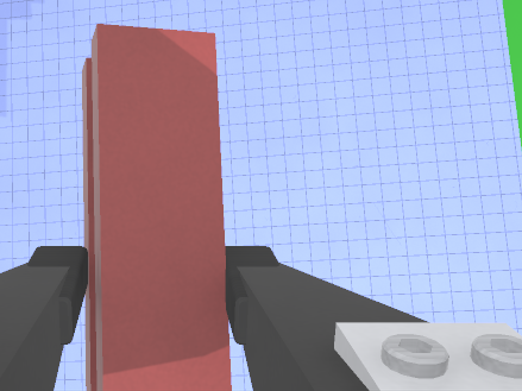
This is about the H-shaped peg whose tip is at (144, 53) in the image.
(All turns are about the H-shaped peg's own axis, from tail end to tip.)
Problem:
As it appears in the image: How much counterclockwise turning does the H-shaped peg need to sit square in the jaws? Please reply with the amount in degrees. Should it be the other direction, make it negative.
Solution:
13
